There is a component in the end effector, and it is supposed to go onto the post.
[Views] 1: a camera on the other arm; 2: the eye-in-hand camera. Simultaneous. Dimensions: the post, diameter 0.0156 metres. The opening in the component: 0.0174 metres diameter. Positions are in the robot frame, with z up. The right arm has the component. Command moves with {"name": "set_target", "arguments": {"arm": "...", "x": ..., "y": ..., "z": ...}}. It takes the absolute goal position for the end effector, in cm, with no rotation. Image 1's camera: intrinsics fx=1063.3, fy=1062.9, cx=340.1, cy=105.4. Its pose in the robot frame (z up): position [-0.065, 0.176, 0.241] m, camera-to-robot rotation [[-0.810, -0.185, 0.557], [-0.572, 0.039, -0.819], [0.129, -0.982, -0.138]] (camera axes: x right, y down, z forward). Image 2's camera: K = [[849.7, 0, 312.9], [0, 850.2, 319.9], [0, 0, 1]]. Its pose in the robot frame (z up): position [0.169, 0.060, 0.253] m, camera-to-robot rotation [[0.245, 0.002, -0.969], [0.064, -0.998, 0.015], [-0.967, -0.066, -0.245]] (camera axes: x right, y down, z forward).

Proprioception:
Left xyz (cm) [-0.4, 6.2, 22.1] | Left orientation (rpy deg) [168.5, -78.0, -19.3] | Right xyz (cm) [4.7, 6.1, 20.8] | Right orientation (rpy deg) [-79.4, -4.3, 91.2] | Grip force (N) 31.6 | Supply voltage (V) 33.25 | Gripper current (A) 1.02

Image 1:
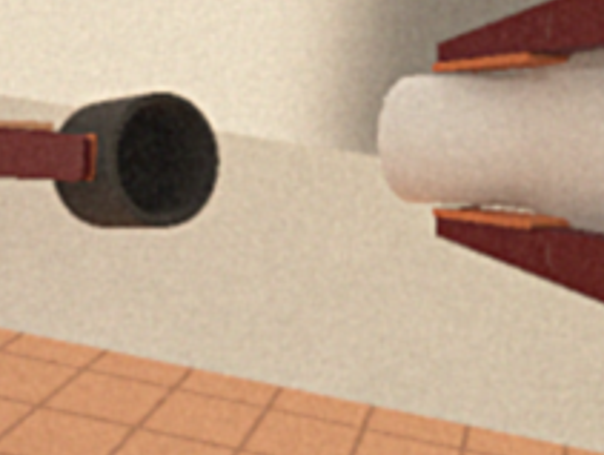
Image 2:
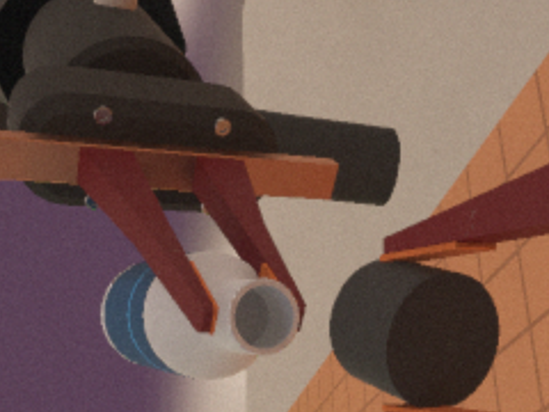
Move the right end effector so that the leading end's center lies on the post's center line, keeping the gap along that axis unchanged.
{"name": "set_target", "arguments": {"arm": "right", "x": 4.8, "y": 6.1, "z": 21.1}}
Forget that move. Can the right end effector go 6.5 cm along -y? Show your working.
Now at [4.7, 6.1, 20.8]
Move by [0.0, -6.5, 0.0]
x: 4.7 + 0.0 = 4.7
y: 6.1 - 6.5 = -0.4
z: 20.8 + 0.0 = 20.8
Answer: {"name": "set_target", "arguments": {"arm": "right", "x": 4.7, "y": -0.4, "z": 20.8}}
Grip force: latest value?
31.6 N
